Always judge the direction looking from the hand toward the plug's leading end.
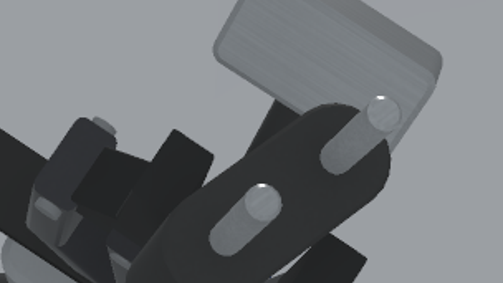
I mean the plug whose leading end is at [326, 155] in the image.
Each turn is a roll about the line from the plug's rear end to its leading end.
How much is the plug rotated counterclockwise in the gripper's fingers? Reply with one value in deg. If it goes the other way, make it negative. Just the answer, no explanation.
19
